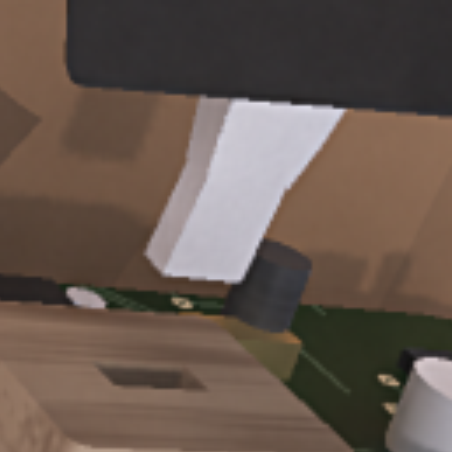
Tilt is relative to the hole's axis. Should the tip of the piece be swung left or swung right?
It should be swung right.
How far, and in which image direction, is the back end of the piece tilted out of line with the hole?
4° to the right
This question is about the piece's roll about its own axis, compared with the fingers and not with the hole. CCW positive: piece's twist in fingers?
-12°
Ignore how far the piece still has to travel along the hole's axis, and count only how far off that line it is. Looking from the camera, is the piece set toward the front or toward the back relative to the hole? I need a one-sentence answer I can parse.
It is set toward the back.
